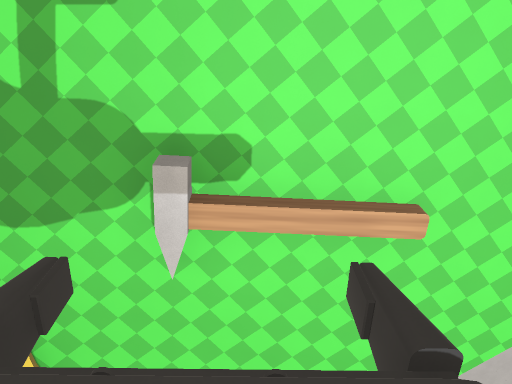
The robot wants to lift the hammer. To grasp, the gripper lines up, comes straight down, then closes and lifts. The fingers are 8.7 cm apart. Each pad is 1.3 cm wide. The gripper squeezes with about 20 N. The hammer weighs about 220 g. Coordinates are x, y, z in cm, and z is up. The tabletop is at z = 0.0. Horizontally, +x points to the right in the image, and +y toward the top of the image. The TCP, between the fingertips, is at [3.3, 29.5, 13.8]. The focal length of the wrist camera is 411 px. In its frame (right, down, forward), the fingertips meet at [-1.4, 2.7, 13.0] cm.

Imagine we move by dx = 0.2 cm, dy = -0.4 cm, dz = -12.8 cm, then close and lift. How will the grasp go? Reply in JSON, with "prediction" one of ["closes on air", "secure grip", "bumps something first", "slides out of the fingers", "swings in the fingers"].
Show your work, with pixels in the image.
Open fingertips: [160, 158] and [304, 162]
Their height above the table: 1.0 cm
Way in: a finger hits the hammer at [156, 165].
Answer: {"prediction": "bumps something first"}
